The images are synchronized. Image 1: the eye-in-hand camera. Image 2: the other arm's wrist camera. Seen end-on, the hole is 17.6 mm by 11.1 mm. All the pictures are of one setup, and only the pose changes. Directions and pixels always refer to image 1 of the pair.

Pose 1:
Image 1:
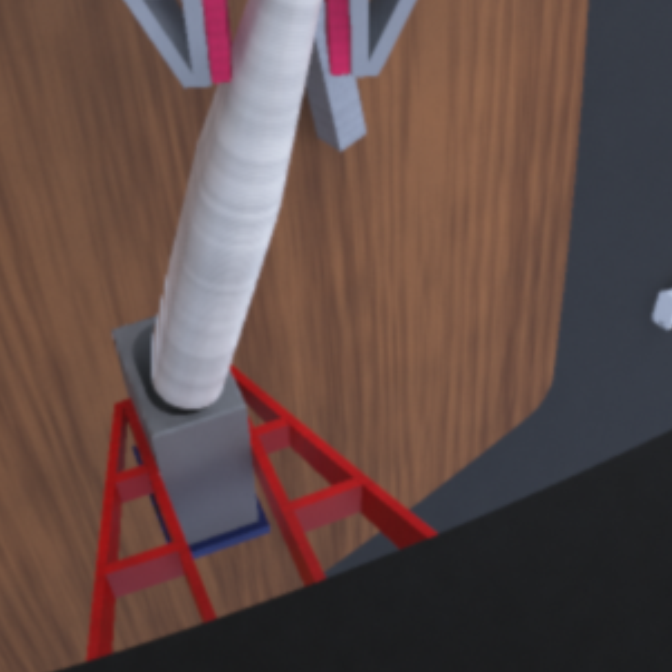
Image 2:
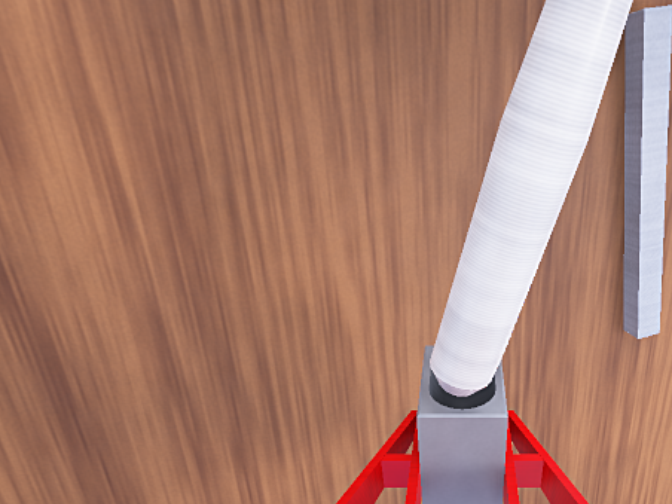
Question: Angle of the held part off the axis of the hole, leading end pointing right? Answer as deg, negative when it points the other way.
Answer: -16
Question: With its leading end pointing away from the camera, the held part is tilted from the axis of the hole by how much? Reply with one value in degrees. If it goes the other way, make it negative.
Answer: -1
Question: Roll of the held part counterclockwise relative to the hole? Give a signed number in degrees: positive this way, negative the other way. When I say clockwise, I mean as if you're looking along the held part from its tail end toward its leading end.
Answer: -18
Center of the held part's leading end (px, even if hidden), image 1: (182, 378)

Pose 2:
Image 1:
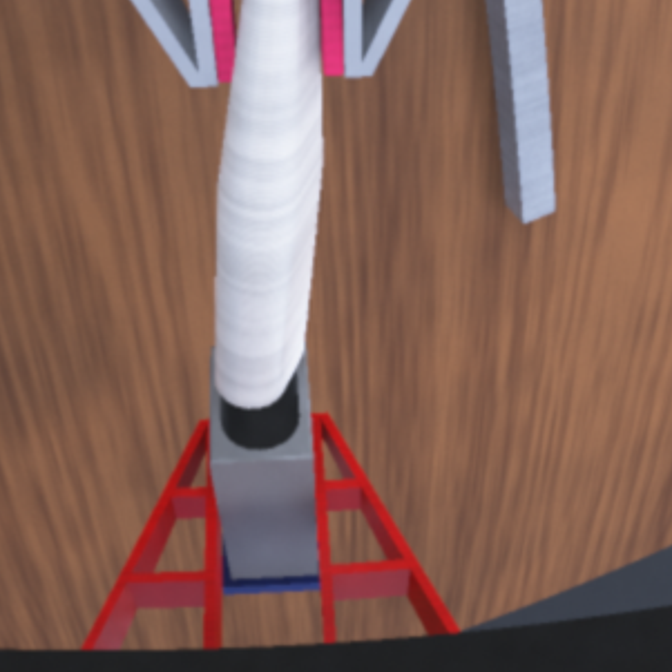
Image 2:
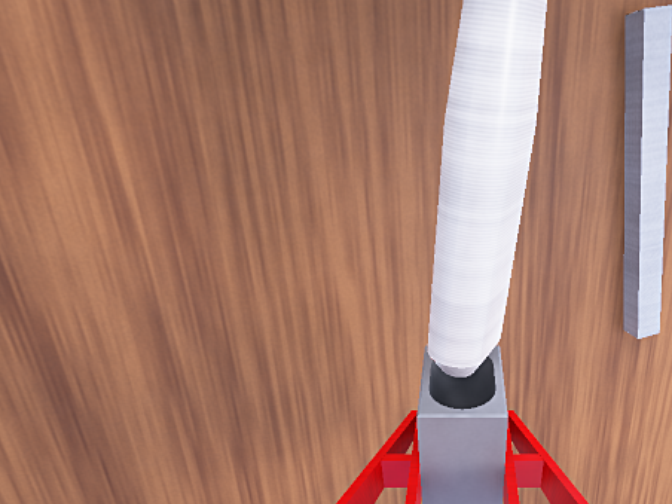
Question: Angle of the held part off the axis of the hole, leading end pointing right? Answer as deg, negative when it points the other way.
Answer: -6
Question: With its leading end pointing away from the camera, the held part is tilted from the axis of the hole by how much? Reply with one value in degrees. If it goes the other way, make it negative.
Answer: 0
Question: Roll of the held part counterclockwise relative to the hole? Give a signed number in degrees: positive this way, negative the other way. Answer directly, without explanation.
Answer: -24
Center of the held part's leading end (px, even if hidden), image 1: (258, 380)

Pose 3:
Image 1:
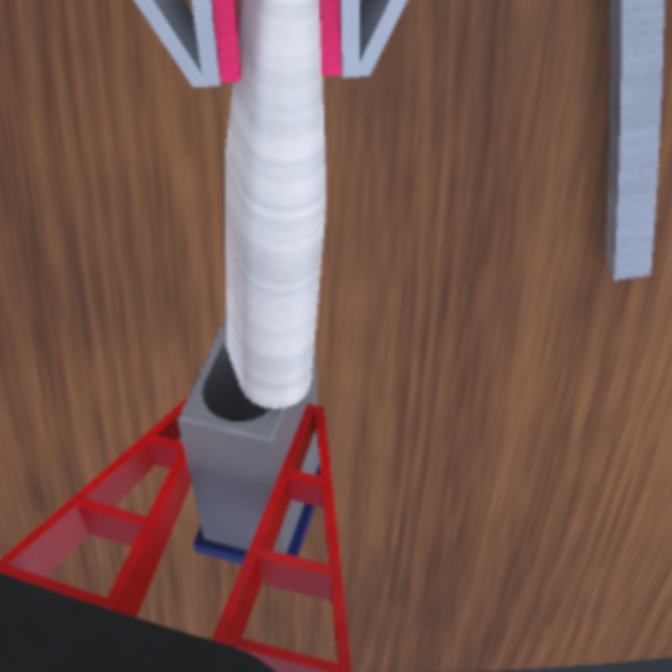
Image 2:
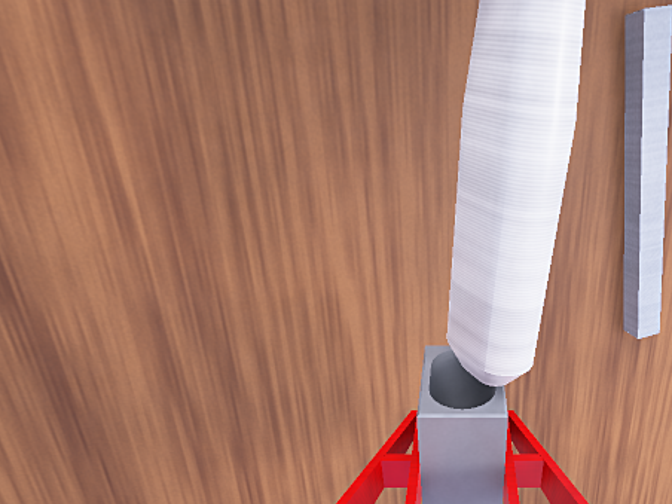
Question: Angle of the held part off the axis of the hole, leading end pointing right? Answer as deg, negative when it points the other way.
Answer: -5
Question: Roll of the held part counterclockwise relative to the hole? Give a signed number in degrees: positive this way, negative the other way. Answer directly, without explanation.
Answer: +36
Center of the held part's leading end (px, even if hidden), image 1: (267, 379)

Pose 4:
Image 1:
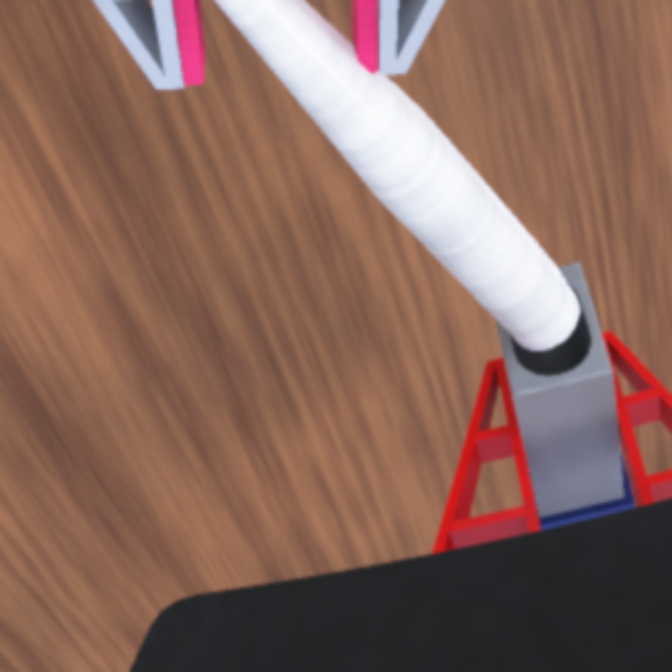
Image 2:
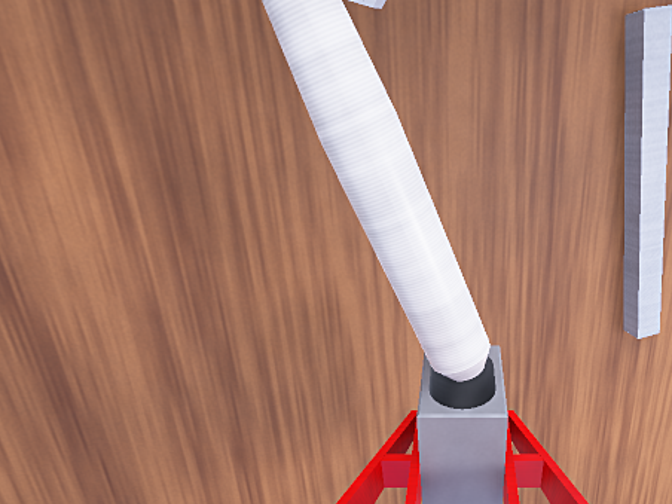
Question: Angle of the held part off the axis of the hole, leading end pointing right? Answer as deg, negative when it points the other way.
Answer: +21
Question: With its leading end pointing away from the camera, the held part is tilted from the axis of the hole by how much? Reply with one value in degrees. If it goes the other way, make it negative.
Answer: +1
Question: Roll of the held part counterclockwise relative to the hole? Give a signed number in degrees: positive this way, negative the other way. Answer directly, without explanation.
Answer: +12
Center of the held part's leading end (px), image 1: (550, 317)
